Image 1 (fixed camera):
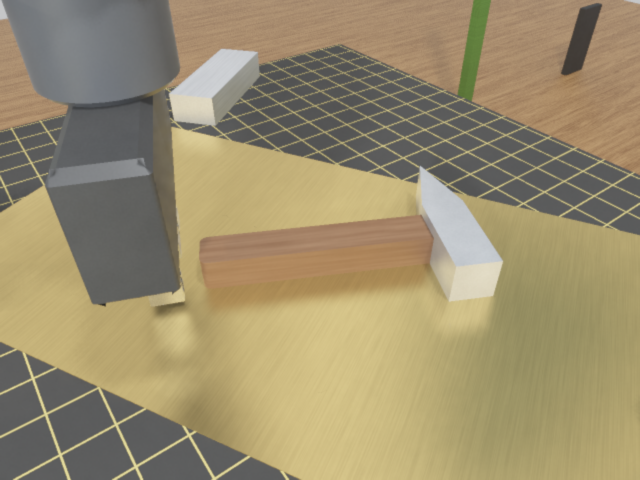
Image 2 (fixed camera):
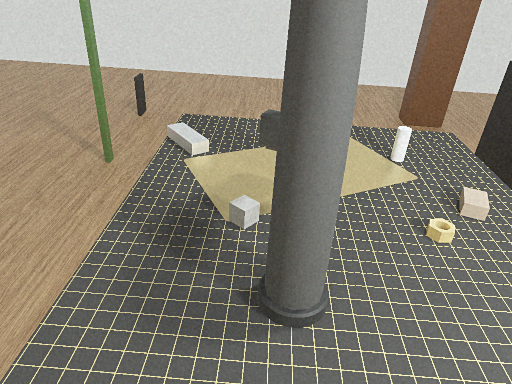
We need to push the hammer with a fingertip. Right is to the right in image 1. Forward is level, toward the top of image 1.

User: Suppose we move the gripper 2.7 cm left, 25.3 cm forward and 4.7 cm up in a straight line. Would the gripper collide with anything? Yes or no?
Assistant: No
